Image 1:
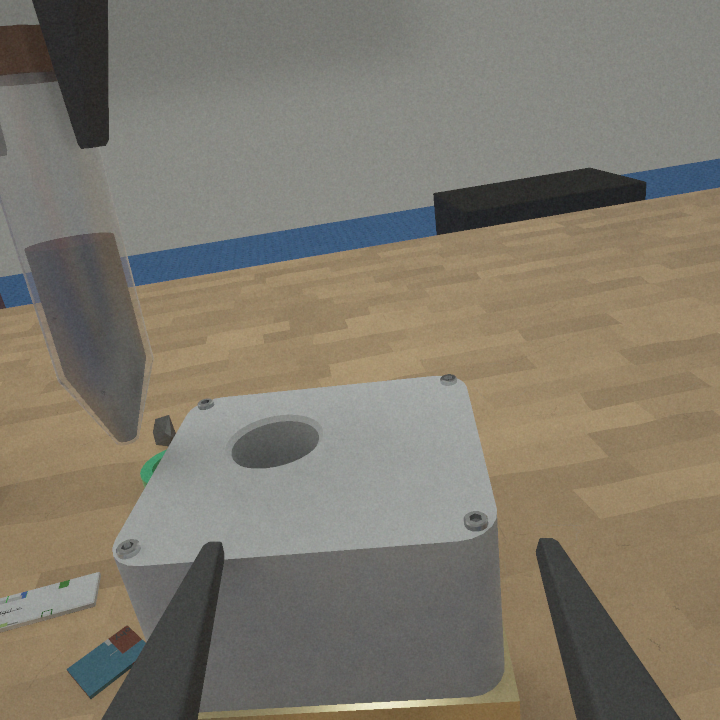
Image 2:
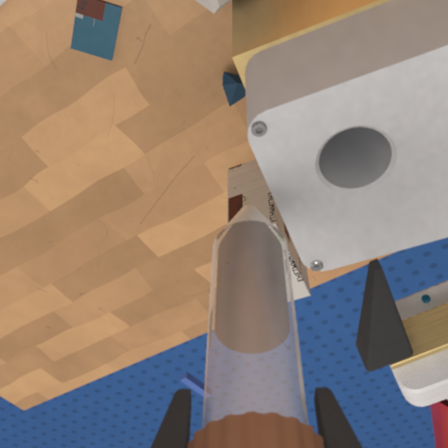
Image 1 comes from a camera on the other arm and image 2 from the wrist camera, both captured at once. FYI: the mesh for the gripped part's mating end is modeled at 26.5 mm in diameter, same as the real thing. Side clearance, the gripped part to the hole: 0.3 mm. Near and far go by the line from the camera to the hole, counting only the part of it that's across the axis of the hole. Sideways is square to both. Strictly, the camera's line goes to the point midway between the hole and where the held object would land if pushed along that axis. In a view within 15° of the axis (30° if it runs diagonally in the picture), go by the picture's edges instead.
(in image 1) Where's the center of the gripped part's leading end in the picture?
(127, 439)
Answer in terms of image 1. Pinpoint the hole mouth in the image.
(274, 439)
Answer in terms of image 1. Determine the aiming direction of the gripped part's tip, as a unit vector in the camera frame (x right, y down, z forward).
[0.11, 0.92, 0.37]
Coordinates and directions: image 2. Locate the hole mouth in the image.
(355, 161)
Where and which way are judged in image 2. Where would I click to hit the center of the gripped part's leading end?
(249, 211)
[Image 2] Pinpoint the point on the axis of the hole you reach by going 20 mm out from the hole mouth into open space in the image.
(365, 193)
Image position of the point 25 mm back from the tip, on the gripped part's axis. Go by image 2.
(250, 253)
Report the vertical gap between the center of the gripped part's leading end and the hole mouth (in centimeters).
0.64
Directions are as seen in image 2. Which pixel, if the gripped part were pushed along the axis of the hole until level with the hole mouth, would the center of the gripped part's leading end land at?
(248, 201)
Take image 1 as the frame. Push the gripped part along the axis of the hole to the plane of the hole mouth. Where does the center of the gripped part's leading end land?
(133, 457)
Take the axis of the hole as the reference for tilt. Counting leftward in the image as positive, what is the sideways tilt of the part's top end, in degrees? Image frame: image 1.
-2°
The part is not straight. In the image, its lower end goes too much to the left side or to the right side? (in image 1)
left
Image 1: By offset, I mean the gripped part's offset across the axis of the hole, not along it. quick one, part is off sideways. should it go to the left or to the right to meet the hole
to the right
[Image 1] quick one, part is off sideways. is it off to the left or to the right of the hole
to the left
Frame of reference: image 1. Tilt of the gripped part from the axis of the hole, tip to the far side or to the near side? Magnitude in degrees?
3° to the near side
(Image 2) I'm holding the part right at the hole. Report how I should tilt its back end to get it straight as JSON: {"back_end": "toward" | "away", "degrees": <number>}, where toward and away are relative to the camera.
{"back_end": "away", "degrees": 3}
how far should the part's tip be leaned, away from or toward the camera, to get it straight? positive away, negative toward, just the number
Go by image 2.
-3°
